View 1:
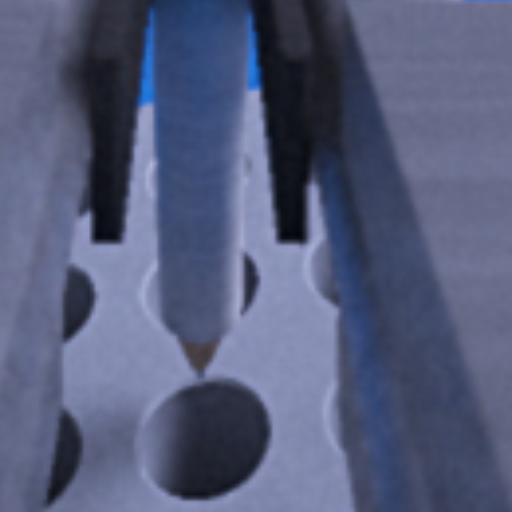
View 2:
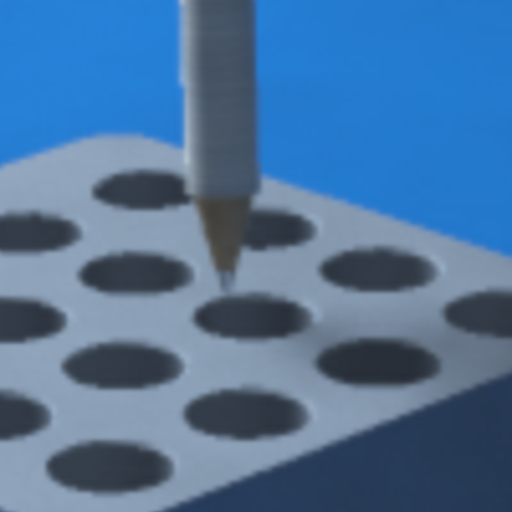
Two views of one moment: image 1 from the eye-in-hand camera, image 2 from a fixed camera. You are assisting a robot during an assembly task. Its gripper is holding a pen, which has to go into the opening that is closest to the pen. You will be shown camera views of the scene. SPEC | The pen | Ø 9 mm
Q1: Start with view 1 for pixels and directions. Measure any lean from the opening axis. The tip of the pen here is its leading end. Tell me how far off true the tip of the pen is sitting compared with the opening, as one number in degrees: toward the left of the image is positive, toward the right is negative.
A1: 7.2°
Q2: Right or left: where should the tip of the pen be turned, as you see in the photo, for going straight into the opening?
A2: right
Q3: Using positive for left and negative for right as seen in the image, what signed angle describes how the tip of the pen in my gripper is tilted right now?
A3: 7.2°
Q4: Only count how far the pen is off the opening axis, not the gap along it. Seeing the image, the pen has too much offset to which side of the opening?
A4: The right
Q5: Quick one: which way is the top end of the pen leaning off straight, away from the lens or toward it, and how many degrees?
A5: Toward the lens, 10.6°
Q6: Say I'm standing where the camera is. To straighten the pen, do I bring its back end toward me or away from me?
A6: Away
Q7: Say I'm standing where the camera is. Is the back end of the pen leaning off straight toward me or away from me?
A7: Toward
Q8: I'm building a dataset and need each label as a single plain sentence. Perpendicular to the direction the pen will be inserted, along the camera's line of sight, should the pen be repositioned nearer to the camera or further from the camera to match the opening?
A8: It should be repositioned nearer to the camera.
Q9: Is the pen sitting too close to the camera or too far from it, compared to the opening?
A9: Too far
